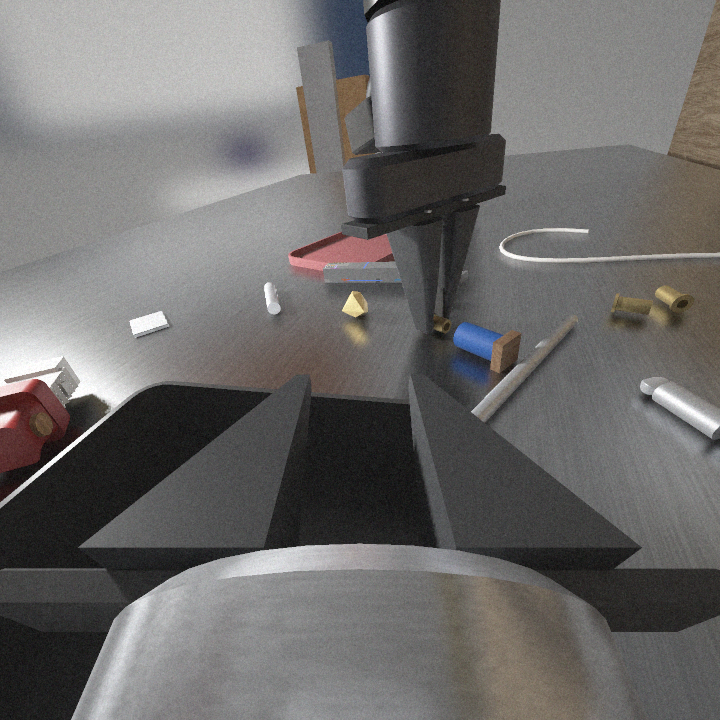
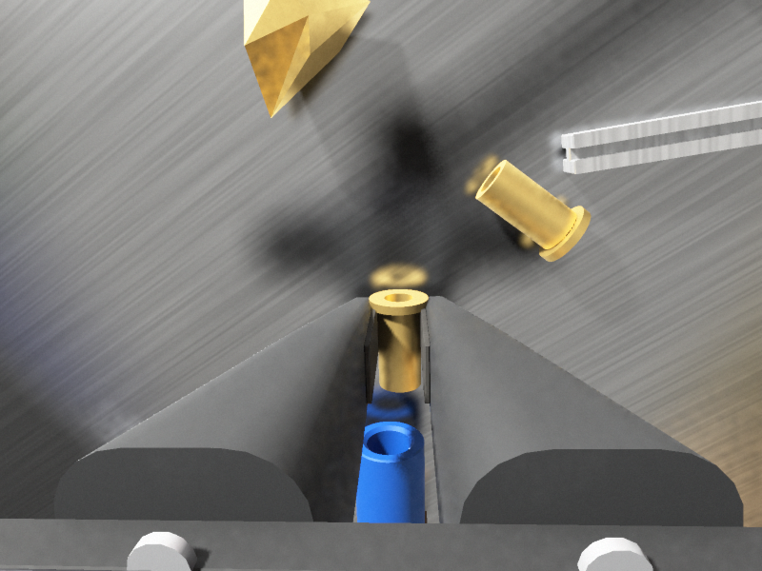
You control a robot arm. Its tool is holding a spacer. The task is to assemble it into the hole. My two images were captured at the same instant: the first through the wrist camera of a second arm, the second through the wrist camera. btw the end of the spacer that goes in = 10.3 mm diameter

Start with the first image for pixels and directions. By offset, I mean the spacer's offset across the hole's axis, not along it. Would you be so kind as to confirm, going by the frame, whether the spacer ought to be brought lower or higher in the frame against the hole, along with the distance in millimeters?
Lower, 1.2 mm
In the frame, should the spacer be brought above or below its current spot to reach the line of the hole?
Below
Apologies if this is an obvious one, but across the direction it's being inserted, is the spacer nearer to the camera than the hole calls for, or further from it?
further
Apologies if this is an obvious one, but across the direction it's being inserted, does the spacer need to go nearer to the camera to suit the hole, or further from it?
nearer
